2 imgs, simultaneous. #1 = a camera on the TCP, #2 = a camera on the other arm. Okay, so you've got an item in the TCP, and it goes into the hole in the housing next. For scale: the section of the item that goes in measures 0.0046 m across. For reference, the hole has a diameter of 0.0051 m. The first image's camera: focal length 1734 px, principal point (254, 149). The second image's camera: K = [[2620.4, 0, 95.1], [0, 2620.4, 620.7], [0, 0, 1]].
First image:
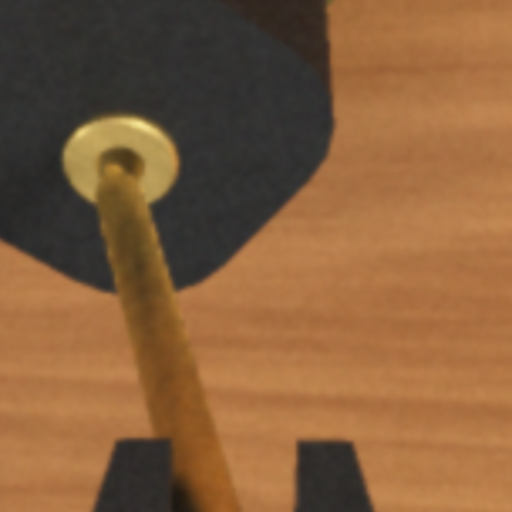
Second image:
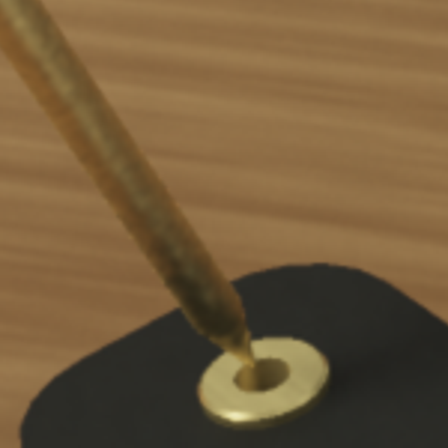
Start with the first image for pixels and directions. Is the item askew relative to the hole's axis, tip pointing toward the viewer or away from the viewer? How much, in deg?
Away, 14.5 deg

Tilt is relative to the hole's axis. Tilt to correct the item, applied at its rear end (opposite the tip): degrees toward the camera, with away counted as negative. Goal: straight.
-14.5°

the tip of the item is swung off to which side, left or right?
left

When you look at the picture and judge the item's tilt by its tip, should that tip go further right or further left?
The tip should go further right.
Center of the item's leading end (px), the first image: (110, 166)
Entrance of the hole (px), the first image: (120, 166)
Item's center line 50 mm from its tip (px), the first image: (188, 446)
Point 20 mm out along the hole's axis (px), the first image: (106, 300)
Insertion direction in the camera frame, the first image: [0.00, -0.60, 0.80]
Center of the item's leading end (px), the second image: (252, 364)
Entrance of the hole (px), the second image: (262, 375)
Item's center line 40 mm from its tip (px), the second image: (22, 27)
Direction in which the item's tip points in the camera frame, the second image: [0.48, 0.57, 0.67]
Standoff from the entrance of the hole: 0.30 cm
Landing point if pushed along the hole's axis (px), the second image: (259, 392)
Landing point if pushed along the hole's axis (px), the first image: (112, 147)

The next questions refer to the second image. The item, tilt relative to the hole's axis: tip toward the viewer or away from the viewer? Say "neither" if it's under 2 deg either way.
Away

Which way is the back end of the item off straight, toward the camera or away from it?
Toward the camera, by 6.6°.
